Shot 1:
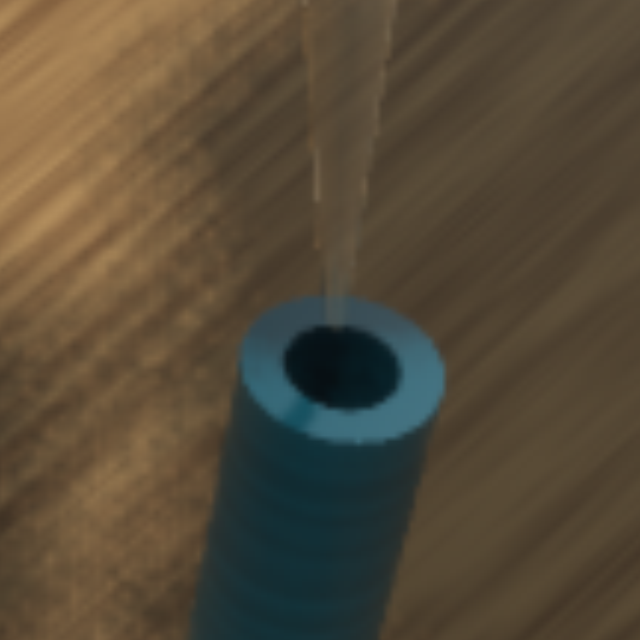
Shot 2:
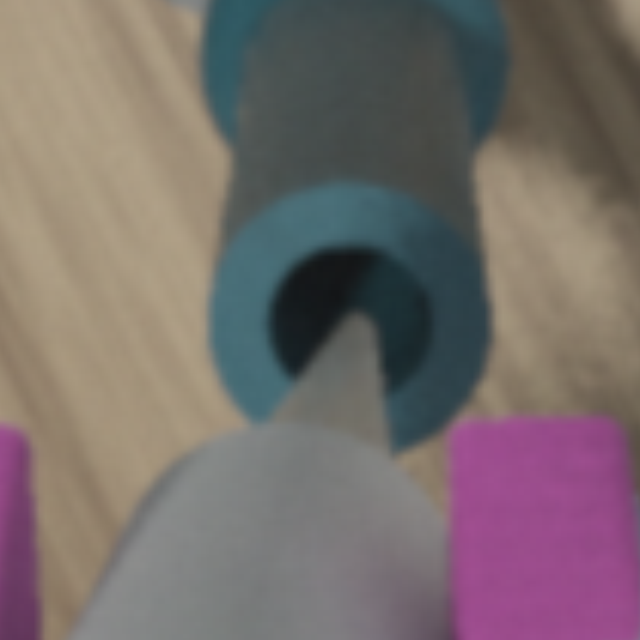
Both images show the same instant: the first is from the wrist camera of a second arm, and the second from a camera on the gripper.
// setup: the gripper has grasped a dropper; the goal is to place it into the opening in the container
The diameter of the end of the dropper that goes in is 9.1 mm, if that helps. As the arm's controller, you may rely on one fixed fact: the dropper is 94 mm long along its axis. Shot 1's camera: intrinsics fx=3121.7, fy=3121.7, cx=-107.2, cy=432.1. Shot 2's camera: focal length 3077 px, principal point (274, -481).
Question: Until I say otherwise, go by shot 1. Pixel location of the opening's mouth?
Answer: (342, 367)
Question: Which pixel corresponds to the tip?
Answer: (334, 319)
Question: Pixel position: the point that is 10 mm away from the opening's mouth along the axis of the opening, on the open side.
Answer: (361, 278)
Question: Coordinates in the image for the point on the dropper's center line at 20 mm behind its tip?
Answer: (342, 145)
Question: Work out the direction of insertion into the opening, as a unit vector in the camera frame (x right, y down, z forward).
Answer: [-0.05, 0.68, 0.73]
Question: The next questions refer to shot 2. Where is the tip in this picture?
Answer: (357, 331)
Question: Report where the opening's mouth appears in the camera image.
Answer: (349, 324)
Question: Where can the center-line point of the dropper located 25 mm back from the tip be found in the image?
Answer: (332, 427)
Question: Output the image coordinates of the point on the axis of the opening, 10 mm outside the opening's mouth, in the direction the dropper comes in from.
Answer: (348, 384)
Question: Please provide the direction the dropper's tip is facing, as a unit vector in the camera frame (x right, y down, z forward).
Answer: [0.07, 0.08, 0.99]
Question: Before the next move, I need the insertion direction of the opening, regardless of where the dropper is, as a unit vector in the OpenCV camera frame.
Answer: [0.03, -0.07, 1.00]
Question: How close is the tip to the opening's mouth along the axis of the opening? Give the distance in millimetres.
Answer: 5.3 mm
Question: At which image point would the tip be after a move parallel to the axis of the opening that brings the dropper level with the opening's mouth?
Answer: (357, 301)
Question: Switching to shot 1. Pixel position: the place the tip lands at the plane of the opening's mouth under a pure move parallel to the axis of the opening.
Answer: (324, 366)
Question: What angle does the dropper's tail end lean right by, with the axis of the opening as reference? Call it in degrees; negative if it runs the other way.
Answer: -6
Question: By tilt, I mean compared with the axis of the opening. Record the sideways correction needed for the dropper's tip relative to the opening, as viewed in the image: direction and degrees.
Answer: Left, 6°
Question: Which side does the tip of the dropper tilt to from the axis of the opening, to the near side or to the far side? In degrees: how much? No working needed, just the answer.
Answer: 6° to the far side
